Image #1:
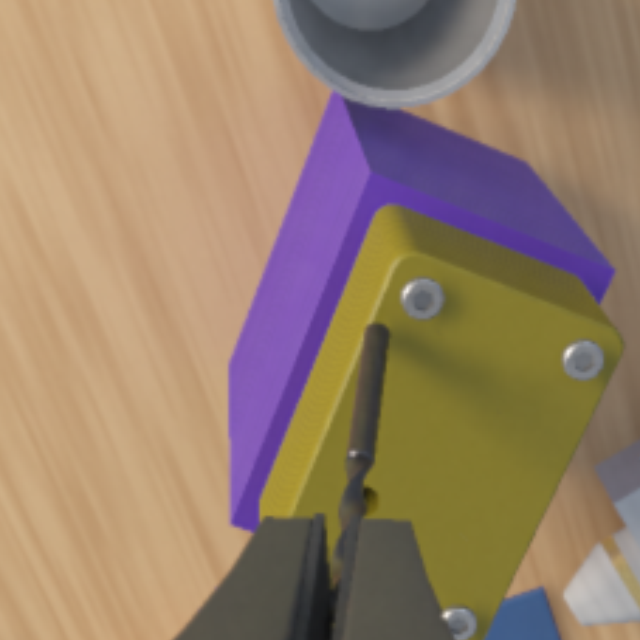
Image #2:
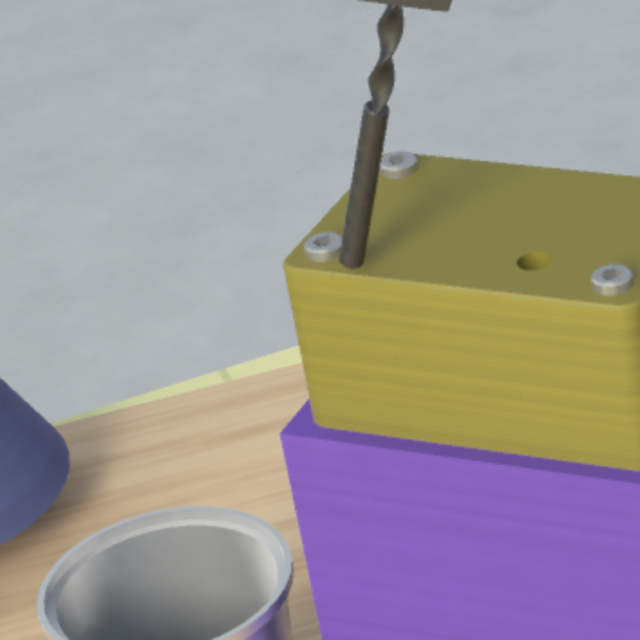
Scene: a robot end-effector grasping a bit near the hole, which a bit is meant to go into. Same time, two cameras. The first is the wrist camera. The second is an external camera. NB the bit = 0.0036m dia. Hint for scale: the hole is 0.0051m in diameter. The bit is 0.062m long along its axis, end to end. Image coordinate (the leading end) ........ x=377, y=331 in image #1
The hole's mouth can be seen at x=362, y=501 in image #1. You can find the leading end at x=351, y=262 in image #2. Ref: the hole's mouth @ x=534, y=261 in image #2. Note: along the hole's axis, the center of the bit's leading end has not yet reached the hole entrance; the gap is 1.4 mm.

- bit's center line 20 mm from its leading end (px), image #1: x=365, y=423
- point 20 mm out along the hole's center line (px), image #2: x=516, y=135
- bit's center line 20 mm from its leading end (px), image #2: x=369, y=152
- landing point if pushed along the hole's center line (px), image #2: x=352, y=270
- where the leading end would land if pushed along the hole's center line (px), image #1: x=376, y=328
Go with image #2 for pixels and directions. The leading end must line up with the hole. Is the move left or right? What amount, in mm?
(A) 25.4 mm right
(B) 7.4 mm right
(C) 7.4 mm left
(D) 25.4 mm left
A
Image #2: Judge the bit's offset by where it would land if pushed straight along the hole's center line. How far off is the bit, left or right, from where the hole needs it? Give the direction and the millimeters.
25.4 mm left
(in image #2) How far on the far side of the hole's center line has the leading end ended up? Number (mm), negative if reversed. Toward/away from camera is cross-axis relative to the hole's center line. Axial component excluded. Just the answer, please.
5.5
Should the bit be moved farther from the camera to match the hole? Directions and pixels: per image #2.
No
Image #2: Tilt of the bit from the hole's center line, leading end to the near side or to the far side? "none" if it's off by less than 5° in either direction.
far side
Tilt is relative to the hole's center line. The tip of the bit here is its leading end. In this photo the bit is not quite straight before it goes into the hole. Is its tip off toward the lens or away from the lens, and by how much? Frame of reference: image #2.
Away from the lens, 12°
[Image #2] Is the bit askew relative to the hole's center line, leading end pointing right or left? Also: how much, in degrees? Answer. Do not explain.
left, 15°
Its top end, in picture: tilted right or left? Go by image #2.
right
